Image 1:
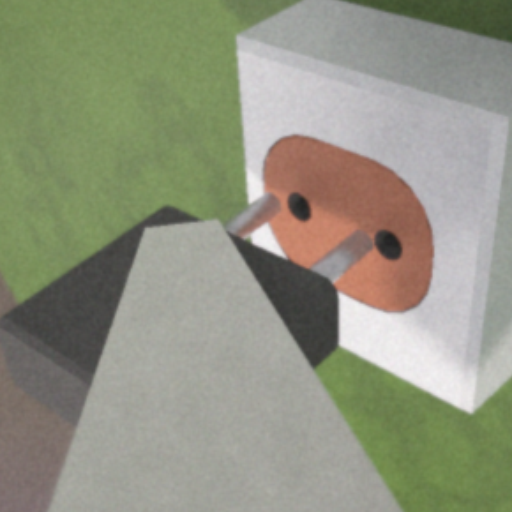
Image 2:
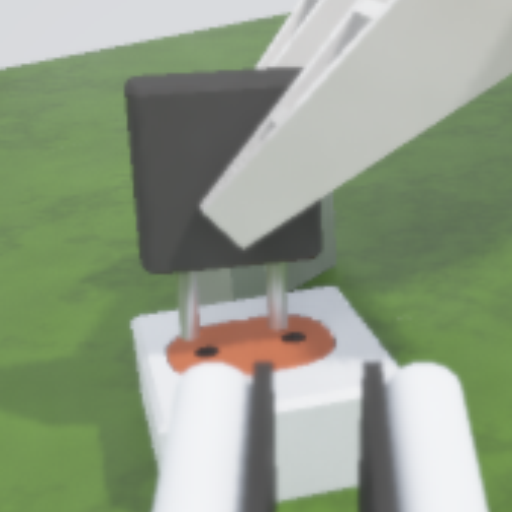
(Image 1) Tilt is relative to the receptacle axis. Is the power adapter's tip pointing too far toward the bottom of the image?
No
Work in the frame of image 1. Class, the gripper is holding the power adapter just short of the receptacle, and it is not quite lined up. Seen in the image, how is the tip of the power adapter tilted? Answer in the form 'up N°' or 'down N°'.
up 2°
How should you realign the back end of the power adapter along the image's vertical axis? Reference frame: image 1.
Tilt it up
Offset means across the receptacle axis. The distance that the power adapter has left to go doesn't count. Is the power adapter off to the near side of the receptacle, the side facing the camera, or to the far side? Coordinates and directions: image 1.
far
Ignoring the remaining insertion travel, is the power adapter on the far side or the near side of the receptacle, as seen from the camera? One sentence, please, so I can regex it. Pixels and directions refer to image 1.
It is on the far side.
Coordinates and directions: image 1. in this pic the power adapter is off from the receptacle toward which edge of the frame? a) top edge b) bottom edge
a
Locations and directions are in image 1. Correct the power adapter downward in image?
Yes
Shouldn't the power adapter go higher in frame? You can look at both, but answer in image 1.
No
